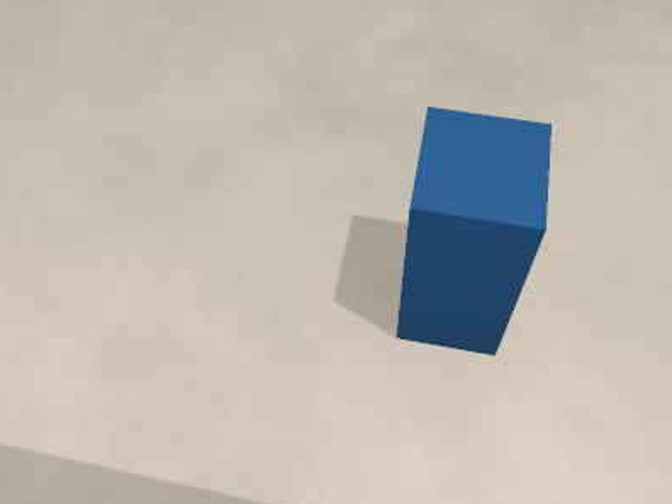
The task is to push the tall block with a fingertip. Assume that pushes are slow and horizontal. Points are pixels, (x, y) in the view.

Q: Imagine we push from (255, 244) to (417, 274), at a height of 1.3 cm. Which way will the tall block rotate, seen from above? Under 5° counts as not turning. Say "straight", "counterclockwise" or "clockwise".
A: straight

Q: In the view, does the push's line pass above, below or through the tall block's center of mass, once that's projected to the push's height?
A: Through it
